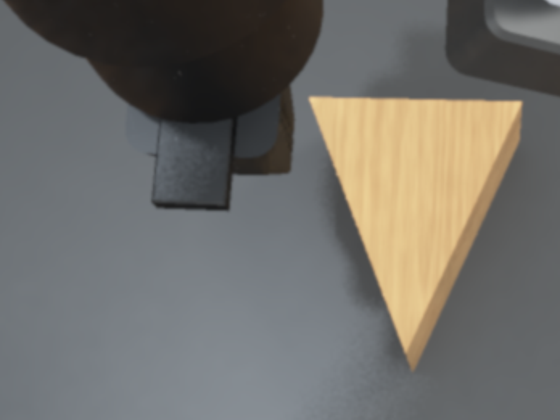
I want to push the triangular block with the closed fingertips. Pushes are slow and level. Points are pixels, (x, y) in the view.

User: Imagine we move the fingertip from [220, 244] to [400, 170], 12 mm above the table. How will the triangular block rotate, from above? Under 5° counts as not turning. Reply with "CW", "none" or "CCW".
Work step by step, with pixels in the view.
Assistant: In the view, it goes mostly right.
The center of mass is at [415, 198]. Projected to the push's height, it's at [416, 205].
The push's line passes above the center of mass.
Pushing right, above the center of mass, turns it clockwise.
Answer: CW
